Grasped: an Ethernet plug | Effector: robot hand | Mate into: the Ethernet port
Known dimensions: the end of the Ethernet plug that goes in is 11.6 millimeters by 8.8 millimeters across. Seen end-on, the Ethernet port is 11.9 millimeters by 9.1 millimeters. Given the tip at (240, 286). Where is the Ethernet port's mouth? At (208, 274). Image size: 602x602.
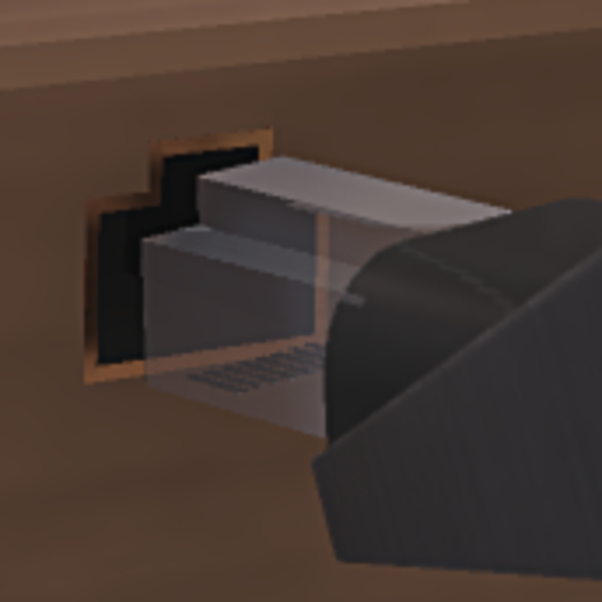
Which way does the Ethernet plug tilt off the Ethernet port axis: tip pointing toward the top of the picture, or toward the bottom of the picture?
down

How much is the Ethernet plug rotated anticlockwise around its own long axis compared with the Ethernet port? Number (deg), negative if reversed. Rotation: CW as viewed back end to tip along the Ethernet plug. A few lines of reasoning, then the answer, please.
Across its tip, its midline runs from (237, 189) to (243, 381)
Matched to the Ethernet port, that would run from (242, 188) to (238, 383)
So it's rolled about 4° anticlockwise
Final answer: 4

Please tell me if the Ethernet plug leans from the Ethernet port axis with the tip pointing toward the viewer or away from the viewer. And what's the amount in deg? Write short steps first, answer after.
If it were straight, the Ethernet plug would be seen about 38° from end-on
It's seen about 43° from end-on
Its back end leans 43 - 38 = 5° away from the viewer, so its tip points toward the viewer
Final answer: 5° toward
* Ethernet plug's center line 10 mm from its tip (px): (395, 327)
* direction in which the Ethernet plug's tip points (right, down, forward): [-0.72, -0.19, 0.67]
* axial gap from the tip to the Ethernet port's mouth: 2.3 mm
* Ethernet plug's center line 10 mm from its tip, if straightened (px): (378, 330)
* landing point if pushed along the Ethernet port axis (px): (210, 276)
